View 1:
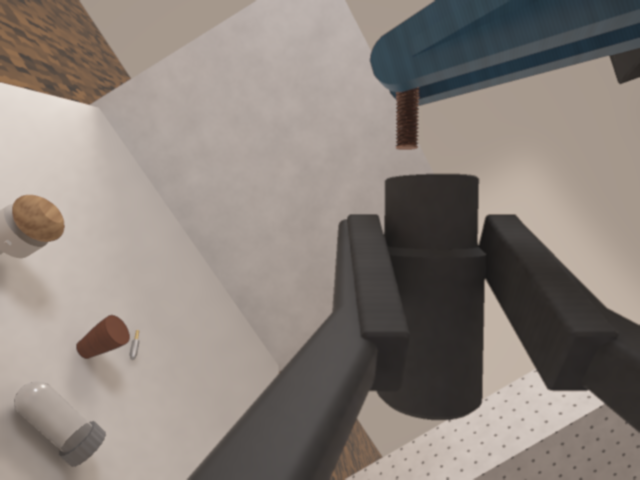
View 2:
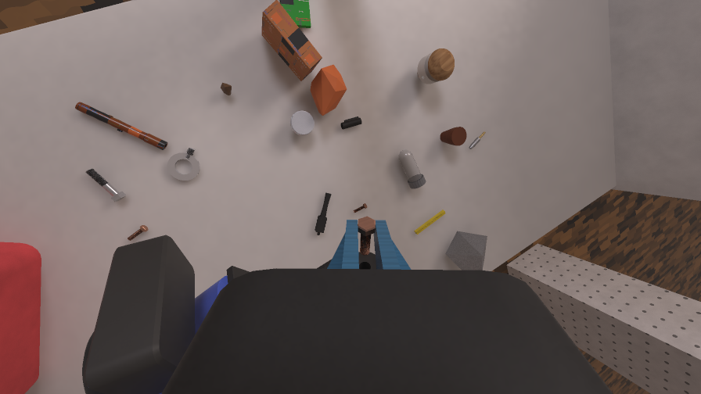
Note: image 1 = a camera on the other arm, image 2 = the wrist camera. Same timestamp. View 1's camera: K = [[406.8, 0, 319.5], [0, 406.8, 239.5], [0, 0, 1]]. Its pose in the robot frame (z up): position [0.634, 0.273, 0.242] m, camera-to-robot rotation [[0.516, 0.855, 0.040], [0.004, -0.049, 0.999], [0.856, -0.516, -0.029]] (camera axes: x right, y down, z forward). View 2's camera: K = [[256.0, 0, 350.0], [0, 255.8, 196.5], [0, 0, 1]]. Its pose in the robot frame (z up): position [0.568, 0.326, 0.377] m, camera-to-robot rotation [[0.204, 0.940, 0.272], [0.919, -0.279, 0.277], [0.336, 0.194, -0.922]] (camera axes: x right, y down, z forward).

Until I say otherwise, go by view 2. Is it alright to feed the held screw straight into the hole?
No. Move the held screw 1 mm to the right and 5 mm nearer to the camera. Then push it straight in.
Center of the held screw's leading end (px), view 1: (406, 148)
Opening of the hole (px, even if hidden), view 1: (430, 178)
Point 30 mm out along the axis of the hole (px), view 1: (432, 32)
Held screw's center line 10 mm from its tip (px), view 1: (407, 101)
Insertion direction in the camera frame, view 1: [0.00, 1.00, 0.05]
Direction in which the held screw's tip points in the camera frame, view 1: [0.00, 1.00, 0.05]
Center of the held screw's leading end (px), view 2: (364, 251)
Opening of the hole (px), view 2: (364, 267)
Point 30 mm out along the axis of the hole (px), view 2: (367, 231)
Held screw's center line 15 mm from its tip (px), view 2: (365, 233)
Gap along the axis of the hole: 7 mm
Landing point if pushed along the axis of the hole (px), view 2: (364, 258)
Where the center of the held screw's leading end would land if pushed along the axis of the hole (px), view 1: (406, 179)

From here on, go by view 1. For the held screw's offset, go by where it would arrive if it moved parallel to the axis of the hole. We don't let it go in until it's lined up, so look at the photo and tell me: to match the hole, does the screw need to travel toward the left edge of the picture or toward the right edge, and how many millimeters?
Toward the right edge, 5 mm

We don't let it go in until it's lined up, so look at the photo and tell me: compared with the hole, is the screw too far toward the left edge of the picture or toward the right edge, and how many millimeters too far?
Toward the left edge, 5 mm
